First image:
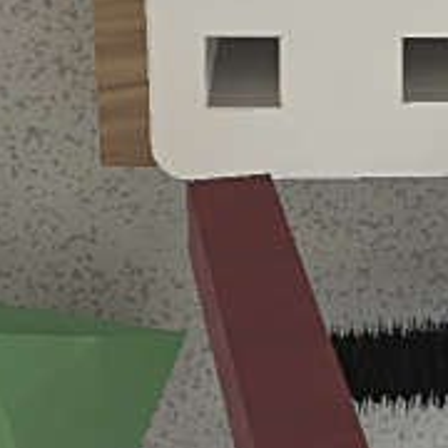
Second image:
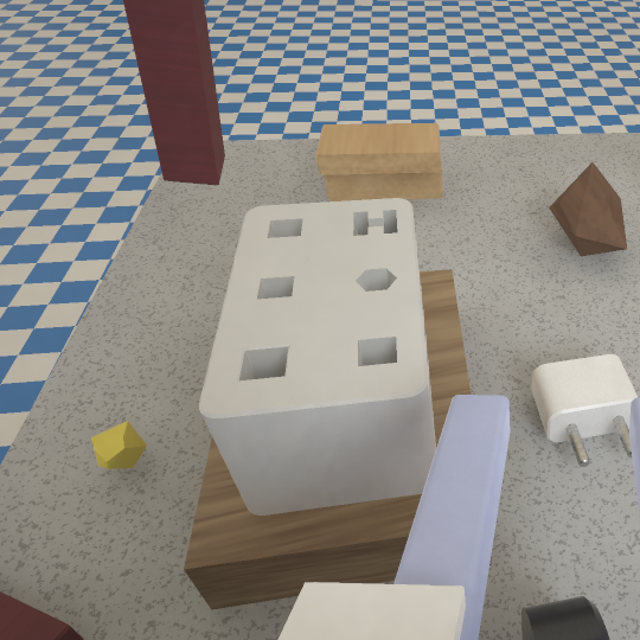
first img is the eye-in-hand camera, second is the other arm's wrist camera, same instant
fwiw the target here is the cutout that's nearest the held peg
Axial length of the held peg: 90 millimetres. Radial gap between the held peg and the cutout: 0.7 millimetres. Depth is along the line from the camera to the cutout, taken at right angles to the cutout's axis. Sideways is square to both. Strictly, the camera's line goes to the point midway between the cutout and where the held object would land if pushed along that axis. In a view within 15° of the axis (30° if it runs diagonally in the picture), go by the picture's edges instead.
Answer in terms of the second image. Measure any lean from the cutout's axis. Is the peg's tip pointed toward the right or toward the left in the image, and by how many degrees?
Toward the left, 7°
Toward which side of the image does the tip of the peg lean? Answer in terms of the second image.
Left
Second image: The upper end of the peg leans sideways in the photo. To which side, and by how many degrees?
Right, 7°
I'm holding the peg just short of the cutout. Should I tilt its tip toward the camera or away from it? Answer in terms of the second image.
Toward the camera.
